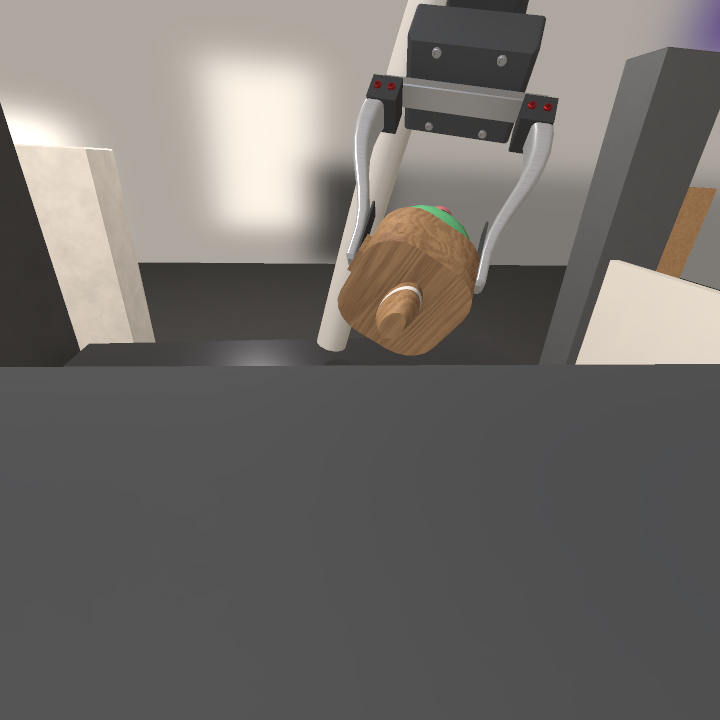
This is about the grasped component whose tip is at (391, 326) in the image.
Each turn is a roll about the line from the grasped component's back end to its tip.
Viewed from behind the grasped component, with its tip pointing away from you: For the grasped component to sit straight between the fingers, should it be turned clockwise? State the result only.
Yes
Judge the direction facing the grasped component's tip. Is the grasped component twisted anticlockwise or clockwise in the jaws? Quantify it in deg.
Clockwise, 24 degrees
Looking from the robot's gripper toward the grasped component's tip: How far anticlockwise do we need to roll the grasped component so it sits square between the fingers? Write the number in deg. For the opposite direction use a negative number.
-24
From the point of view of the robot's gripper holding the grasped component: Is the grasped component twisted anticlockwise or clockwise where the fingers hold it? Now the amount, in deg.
Anticlockwise, 24 degrees
